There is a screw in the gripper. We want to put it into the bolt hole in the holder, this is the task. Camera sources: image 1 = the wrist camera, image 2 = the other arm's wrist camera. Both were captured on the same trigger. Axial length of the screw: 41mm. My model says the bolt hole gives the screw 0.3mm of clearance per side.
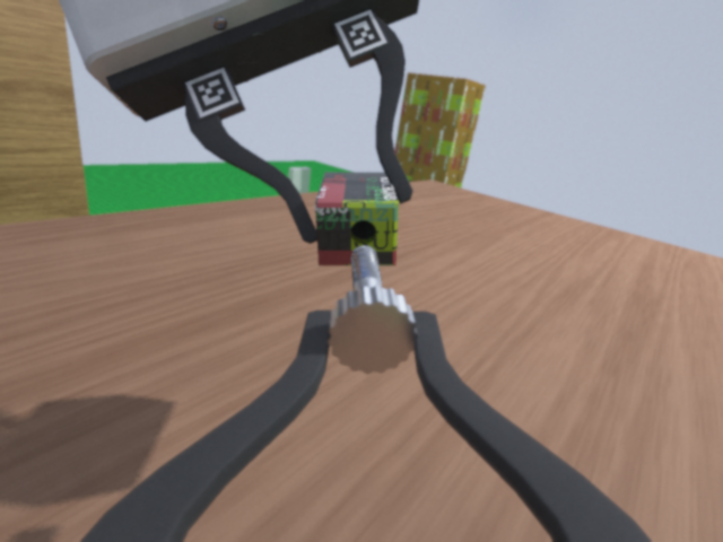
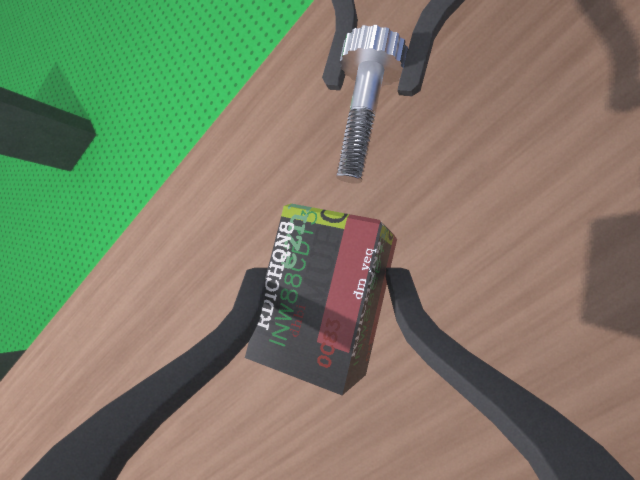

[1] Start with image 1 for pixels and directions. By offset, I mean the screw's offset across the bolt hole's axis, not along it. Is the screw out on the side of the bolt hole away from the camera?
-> Yes

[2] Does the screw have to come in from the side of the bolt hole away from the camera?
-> Yes

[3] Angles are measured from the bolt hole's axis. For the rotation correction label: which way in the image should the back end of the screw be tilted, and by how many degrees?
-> Left, 2°

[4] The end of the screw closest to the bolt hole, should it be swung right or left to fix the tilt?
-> It should be swung right.
